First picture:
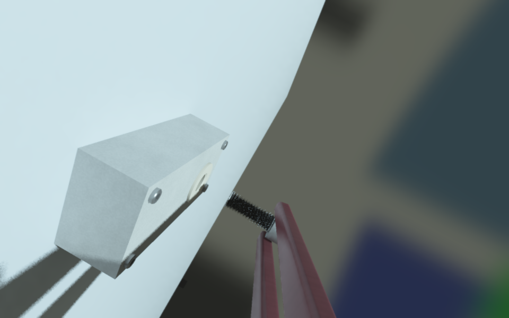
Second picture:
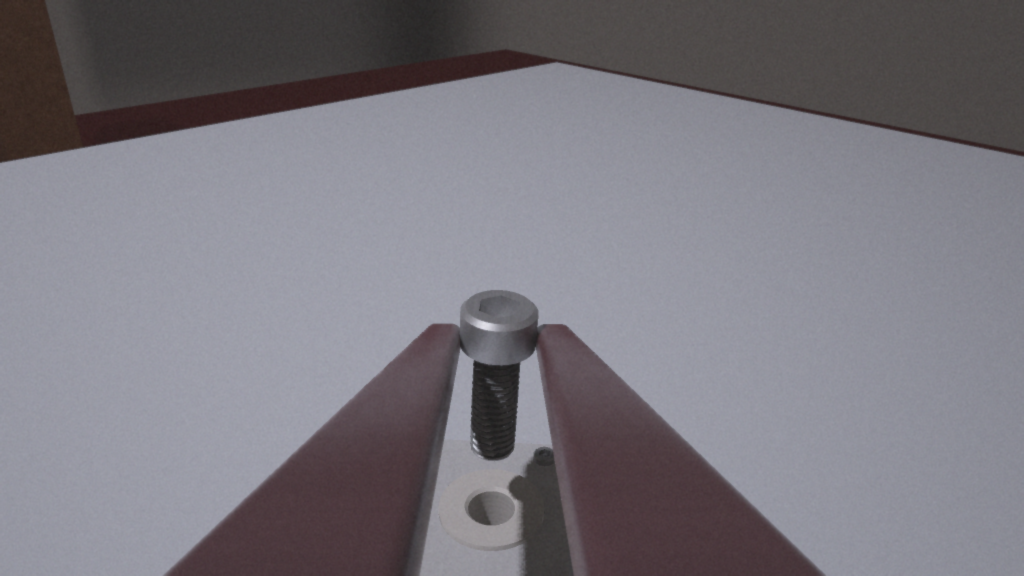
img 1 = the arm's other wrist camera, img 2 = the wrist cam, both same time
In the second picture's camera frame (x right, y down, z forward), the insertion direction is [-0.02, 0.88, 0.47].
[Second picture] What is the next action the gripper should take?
It's lined up and straight, so guide it straight in.
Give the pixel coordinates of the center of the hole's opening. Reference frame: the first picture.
(201, 183)
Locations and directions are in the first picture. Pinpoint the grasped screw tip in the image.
(228, 198)
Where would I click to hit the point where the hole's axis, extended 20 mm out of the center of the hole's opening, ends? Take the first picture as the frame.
(233, 200)
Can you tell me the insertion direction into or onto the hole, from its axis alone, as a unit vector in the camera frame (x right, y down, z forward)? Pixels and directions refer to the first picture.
[-0.88, -0.47, 0.07]
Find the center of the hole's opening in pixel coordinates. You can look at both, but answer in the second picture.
(491, 505)
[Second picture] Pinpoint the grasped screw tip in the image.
(492, 447)
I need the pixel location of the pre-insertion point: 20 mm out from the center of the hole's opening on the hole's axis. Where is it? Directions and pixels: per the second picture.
(492, 437)
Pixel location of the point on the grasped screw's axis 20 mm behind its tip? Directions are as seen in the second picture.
(496, 372)
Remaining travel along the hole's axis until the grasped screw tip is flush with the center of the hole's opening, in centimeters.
1.73 cm
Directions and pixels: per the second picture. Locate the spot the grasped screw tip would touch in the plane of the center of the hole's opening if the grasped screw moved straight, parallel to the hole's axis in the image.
(491, 505)
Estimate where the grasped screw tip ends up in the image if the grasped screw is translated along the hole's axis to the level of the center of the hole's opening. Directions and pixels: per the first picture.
(201, 183)
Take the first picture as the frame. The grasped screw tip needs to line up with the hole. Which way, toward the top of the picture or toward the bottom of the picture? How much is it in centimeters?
0.00 cm
